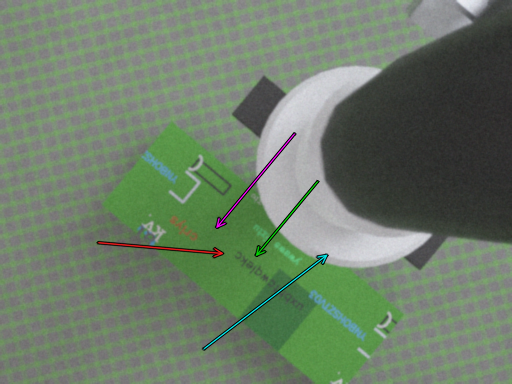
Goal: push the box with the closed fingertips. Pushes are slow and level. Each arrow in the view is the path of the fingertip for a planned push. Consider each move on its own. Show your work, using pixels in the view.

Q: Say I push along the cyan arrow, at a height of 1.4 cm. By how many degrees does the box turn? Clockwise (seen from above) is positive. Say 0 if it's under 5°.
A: Center of mass: (252, 257)
Path: (203, 348) to (326, 255)
Looking along the push, its line passes 2.7 cm right of the center of mass.
Pushing on the right turns it counterclockwise.
Answer: -35

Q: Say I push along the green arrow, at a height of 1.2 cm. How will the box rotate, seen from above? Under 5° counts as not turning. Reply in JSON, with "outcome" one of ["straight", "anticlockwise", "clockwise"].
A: Center of mass: (252, 257)
Path: (317, 181) to (256, 255)
Looking along the push, its line passes 0.1 cm left of the center of mass.
That leaves almost no lever to turn it.
Answer: {"outcome": "straight"}
